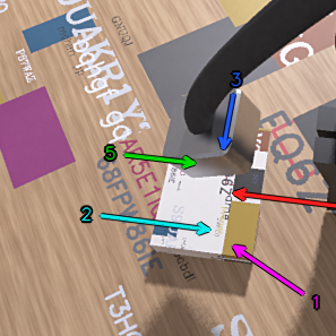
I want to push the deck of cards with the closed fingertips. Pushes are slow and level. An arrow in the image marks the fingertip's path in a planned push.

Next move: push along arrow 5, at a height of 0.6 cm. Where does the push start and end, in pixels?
From [125, 155] to [193, 163]

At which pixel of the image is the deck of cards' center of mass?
[214, 189]

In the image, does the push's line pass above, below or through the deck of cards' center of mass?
Above it

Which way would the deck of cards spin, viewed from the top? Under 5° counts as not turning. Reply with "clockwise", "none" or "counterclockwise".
clockwise
